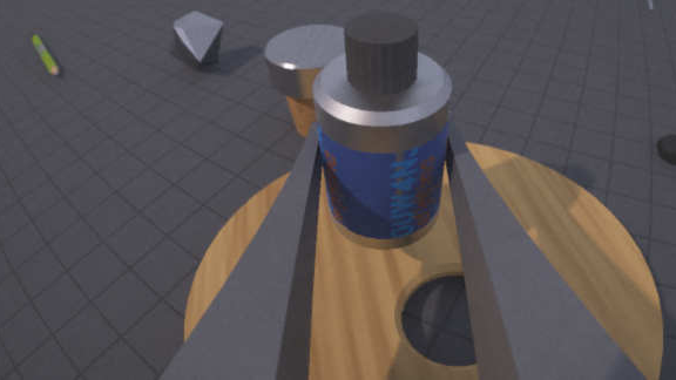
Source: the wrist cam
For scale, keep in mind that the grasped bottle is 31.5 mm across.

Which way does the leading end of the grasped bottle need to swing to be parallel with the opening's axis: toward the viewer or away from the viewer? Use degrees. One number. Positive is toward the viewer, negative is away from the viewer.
1
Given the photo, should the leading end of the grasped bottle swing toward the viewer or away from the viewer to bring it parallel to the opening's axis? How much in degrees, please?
toward, 1°
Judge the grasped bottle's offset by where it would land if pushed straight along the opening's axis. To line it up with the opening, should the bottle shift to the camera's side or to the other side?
the camera's side
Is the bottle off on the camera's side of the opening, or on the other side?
the other side
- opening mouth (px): (458, 313)
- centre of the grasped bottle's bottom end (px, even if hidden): (384, 209)
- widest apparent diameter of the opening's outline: 113 px
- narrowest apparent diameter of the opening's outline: 96 px
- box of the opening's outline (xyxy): [401, 268, 515, 363]
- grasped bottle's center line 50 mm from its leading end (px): (381, 60)
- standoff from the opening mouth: 18 mm
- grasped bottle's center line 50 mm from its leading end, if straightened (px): (380, 58)
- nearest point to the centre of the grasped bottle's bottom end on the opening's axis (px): (467, 281)
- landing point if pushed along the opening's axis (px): (385, 245)
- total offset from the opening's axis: 33 mm
